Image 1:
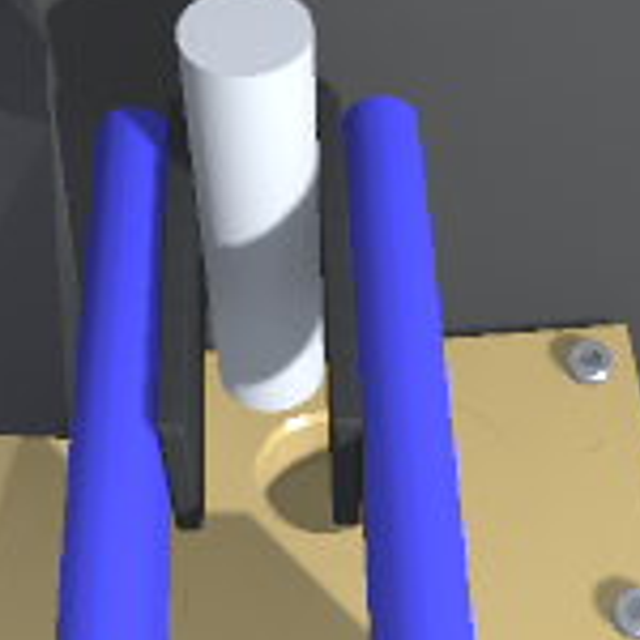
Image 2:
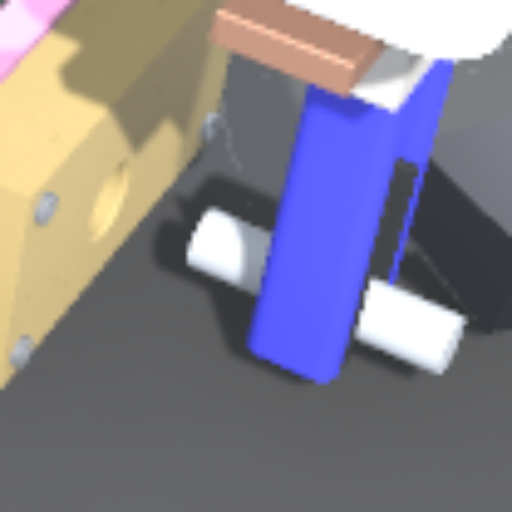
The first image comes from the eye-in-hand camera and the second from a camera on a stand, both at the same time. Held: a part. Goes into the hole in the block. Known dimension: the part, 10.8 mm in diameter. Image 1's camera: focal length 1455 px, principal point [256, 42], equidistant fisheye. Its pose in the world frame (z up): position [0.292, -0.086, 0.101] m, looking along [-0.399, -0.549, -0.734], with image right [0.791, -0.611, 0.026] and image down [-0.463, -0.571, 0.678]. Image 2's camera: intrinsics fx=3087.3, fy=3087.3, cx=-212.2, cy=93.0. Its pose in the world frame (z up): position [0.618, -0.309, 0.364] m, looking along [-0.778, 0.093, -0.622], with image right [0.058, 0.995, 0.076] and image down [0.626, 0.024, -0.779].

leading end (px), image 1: [271, 367]
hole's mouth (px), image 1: [325, 471]
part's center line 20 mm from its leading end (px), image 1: [261, 245]
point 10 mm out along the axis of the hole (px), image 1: [323, 423]
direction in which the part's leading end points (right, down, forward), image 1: [0.05, 0.73, 0.68]
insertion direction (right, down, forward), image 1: [0.05, 0.73, 0.68]
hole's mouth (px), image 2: [109, 201]
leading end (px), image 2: [200, 236]
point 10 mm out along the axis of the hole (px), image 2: [161, 224]
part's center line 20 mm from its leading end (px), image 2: [305, 282]
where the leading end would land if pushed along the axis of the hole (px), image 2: [119, 201]
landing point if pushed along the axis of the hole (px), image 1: [277, 447]
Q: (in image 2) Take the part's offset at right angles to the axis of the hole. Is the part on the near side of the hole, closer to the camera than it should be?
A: No
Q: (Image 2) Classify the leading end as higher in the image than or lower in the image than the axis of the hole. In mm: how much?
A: 0.7 mm higher
